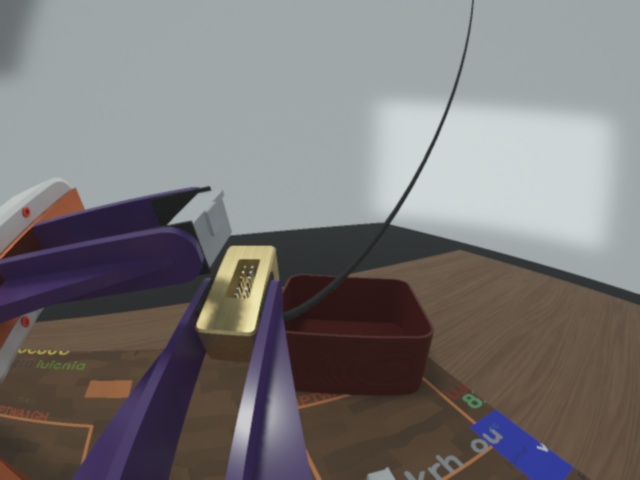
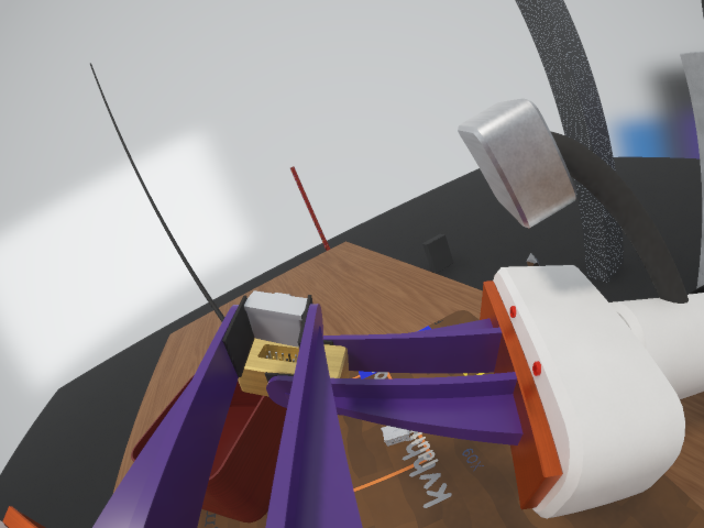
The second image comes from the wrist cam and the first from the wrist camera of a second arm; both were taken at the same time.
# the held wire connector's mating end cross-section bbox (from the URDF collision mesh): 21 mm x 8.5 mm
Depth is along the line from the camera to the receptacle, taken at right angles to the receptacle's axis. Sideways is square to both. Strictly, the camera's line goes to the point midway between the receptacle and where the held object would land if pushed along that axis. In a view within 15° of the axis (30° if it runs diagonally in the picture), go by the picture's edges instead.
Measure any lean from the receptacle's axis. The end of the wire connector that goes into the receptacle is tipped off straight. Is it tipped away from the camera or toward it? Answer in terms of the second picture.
away

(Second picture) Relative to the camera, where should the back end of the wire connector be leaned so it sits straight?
Away from the camera

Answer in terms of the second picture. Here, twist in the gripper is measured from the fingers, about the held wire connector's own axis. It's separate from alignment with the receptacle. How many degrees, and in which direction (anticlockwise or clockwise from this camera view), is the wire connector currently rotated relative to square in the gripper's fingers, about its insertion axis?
14°, clockwise

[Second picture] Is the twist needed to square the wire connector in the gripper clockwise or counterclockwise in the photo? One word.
counterclockwise

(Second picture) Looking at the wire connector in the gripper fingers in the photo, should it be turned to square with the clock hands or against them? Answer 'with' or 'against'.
against

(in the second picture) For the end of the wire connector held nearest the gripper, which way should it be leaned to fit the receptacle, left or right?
right

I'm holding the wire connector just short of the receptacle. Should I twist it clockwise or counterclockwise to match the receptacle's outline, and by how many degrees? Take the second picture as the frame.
Counterclockwise, 6 degrees.

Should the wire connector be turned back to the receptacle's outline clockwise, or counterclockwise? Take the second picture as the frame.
counterclockwise

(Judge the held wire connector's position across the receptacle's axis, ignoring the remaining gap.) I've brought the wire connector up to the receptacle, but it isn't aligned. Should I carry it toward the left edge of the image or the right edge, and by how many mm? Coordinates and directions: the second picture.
The left edge, 1 mm

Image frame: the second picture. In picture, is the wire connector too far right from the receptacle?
Yes

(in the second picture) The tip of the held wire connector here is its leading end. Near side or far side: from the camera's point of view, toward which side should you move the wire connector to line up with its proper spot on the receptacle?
Far side

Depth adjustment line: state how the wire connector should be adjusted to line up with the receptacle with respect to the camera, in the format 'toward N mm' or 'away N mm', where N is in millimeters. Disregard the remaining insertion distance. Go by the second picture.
away 9 mm
